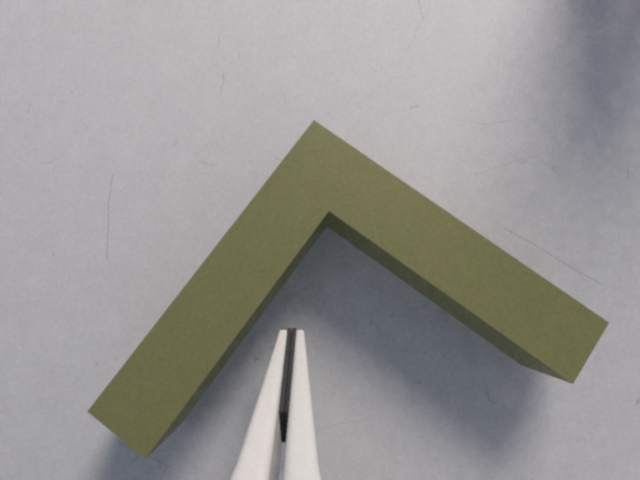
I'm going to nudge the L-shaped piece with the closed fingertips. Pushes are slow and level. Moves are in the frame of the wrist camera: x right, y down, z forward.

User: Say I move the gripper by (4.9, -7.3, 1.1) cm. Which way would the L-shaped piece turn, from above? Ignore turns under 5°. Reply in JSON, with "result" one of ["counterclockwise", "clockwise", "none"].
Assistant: {"result": "none"}

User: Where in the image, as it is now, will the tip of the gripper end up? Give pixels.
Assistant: (408, 165)

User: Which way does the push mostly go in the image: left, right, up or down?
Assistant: up

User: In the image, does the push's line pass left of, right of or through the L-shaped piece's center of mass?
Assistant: Through it

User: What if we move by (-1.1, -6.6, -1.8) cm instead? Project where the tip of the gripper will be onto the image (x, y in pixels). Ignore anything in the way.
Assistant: (255, 167)

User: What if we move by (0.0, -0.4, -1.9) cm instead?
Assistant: (287, 348)
